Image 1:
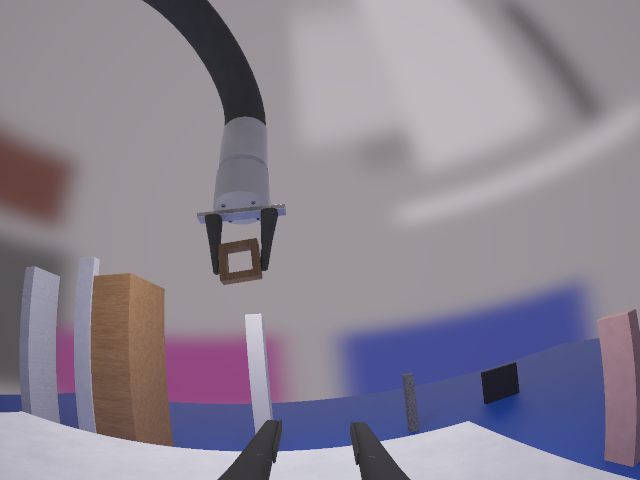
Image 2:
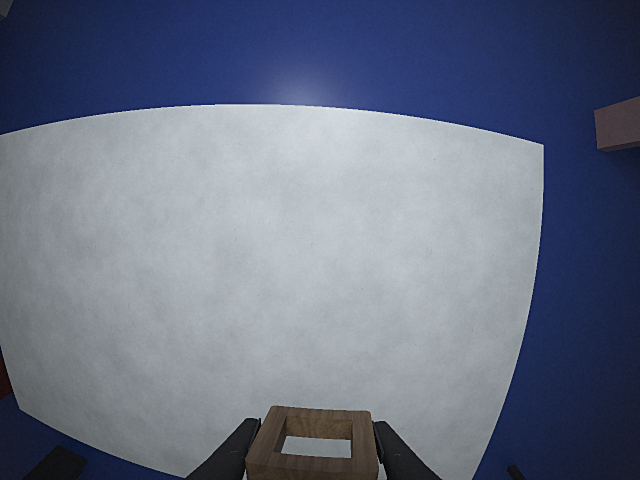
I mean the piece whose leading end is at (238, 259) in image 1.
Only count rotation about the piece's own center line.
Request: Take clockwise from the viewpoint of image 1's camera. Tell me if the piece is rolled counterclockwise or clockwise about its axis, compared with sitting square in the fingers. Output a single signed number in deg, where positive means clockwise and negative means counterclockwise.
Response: -5

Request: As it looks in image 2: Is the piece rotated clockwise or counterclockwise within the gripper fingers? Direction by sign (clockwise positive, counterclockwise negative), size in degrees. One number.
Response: 5

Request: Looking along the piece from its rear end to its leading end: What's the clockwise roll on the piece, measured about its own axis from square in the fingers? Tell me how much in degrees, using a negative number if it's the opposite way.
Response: 5

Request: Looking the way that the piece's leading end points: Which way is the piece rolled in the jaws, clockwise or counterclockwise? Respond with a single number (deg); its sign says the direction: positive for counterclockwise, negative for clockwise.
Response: -5
